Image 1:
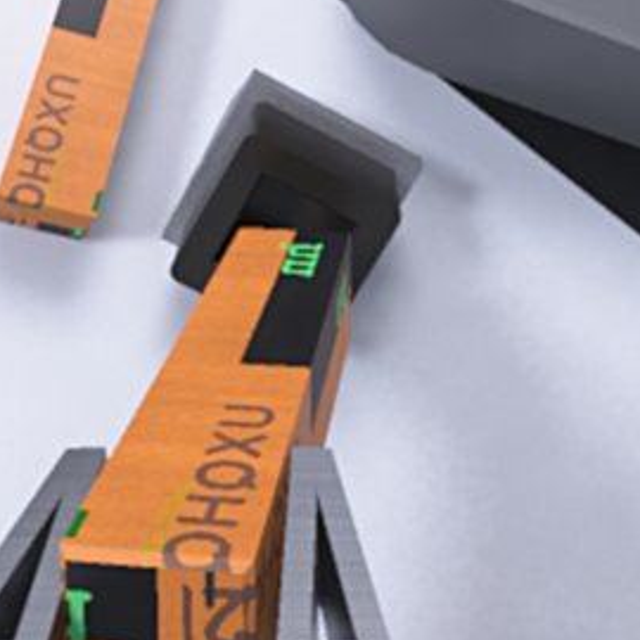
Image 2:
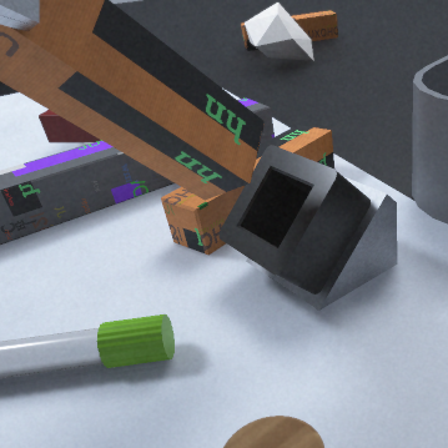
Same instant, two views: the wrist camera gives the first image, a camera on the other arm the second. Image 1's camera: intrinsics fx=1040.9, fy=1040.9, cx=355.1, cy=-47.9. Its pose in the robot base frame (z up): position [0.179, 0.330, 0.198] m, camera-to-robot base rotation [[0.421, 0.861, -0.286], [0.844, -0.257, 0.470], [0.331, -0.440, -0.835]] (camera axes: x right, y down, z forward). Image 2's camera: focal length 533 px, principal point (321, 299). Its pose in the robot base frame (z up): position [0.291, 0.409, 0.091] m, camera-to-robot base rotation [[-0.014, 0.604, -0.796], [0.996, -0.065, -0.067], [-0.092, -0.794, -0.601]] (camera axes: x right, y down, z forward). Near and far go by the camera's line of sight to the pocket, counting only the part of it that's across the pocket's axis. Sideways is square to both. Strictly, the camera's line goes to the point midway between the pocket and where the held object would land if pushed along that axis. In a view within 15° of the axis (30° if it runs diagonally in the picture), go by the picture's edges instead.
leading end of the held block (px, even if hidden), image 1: (296, 281)
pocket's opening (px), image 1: (285, 244)
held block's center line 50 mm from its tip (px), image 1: (215, 492)
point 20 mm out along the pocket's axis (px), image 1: (275, 307)
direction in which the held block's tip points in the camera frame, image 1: [0.11, -0.12, 0.99]
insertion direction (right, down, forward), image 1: [0.00, -0.19, 0.98]
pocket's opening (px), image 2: (273, 206)
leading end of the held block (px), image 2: (236, 163)
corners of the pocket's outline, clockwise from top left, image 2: (270, 168), (311, 186), (276, 247), (238, 224)
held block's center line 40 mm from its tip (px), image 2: (68, 50)
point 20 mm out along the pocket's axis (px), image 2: (217, 170)
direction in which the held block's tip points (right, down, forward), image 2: [0.66, 0.34, 0.67]
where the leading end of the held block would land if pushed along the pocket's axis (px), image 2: (283, 195)
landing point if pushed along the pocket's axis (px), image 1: (302, 230)

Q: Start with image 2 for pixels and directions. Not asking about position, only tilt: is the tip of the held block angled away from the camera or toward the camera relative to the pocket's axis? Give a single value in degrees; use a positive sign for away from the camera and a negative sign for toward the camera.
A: -7

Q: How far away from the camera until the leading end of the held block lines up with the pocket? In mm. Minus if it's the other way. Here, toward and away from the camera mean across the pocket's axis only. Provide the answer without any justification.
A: 0.9

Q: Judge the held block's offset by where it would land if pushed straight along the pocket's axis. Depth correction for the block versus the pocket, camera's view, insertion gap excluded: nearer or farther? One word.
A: farther

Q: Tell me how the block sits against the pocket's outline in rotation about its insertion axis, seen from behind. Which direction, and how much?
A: Counterclockwise, 29 degrees

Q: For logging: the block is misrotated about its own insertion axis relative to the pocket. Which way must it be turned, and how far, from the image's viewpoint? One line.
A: clockwise 29 degrees

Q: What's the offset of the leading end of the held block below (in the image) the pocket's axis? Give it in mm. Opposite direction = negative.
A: -3.8

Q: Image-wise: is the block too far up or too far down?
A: Too far up

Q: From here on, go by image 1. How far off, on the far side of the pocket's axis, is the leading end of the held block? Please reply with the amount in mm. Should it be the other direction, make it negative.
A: -3.0

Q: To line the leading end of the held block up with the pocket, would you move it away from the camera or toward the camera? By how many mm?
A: away, 3.0 mm
